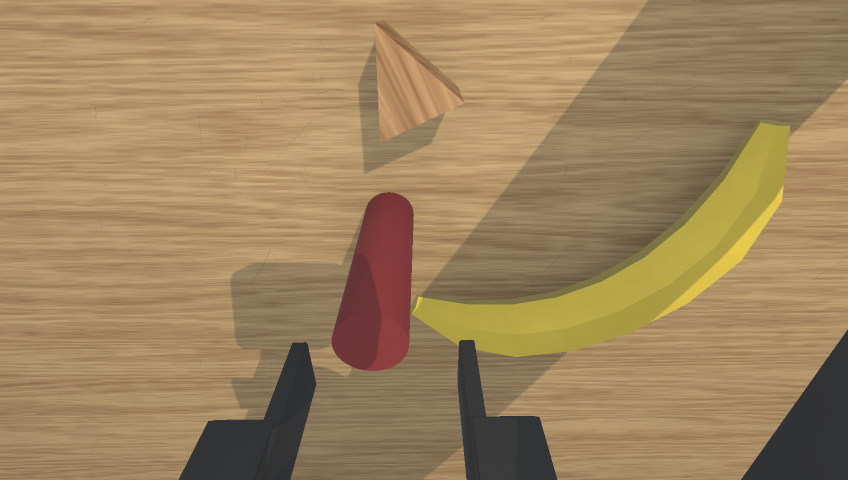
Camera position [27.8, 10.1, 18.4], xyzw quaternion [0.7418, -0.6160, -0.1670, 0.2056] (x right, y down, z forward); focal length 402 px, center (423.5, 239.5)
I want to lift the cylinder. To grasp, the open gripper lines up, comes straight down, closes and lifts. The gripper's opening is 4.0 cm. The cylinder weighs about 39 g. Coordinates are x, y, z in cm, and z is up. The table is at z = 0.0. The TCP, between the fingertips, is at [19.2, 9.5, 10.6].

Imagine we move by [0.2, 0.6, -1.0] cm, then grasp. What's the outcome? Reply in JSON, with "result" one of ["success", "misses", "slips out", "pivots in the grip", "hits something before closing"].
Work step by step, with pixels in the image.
Open fingertips: [300, 328] and [437, 326]
Their height above the table: 9.6 cm
Way in: clear.
Between the pads: nothing. They close 0.5 cm short of it.
Answer: {"result": "misses"}

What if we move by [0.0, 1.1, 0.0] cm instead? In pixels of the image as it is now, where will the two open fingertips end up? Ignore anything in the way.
[273, 357] and [420, 355]

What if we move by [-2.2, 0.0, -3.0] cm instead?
[329, 340] and [437, 338]
